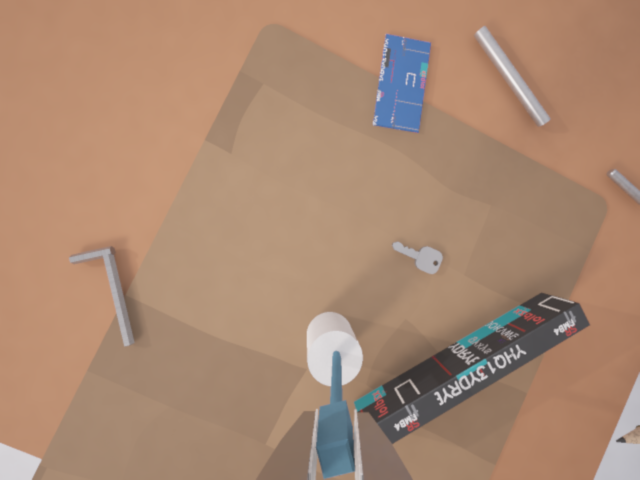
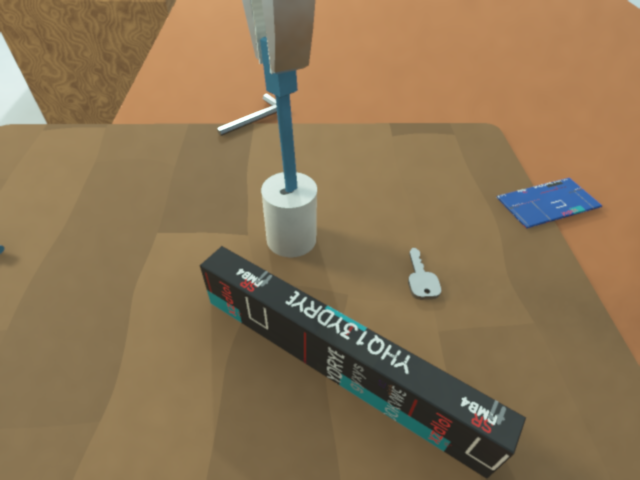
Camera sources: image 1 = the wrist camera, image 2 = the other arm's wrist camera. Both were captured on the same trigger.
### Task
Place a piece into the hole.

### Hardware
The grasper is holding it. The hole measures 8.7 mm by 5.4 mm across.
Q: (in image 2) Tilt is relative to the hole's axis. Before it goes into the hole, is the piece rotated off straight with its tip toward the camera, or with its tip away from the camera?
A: It's rotated with its tip toward the camera.

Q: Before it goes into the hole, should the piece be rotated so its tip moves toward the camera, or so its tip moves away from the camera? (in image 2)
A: It should be rotated so its tip moves away from the camera.

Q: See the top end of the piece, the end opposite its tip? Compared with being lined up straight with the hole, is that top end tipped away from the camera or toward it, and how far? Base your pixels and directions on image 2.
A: Away from the camera, 6 degrees.

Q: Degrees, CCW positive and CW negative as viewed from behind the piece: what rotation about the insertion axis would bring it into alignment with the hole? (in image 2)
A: -16°

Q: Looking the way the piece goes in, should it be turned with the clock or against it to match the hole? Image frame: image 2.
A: With it

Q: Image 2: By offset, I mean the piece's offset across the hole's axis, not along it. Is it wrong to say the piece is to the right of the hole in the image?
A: No

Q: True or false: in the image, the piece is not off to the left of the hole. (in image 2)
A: True

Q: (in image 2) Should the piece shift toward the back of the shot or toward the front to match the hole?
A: Toward the front

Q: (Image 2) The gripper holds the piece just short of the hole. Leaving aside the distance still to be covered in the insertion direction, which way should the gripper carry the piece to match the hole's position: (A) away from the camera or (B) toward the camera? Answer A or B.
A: B

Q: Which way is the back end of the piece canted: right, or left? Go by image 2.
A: It's canted left.

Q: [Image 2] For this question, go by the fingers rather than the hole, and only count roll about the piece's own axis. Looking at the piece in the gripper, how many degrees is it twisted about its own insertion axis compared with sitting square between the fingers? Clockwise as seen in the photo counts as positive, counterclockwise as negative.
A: -15°
